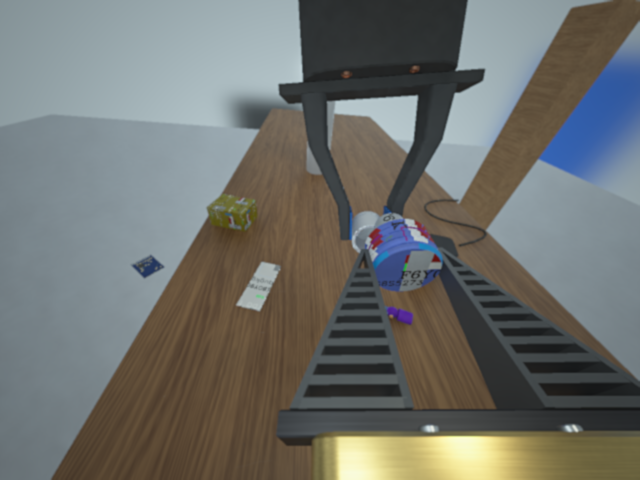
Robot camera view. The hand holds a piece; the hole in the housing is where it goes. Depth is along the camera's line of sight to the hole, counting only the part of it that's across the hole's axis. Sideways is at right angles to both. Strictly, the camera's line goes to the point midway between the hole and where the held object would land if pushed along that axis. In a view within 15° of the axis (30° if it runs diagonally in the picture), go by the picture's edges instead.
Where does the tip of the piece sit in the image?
(388, 224)

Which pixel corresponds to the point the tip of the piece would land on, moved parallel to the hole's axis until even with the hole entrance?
(387, 222)

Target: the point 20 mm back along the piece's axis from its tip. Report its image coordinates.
(396, 245)

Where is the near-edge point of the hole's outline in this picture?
(365, 229)

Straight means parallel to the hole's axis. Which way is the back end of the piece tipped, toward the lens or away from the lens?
Away from the lens

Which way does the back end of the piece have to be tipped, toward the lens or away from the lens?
Toward the lens

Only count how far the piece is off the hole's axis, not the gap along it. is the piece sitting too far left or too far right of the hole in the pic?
too far right

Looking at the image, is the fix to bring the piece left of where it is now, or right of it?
The fix is to bring it left.

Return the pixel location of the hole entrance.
(369, 241)

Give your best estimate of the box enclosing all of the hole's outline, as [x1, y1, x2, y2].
[355, 228, 384, 252]

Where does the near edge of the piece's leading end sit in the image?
(385, 214)

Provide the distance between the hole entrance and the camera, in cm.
15.7 cm

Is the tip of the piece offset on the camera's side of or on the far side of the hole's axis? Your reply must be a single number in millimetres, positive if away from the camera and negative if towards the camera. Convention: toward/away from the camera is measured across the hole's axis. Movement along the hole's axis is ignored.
-10.0

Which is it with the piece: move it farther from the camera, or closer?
Move it farther from the camera, 10.0 mm.

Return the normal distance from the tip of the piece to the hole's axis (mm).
18.0
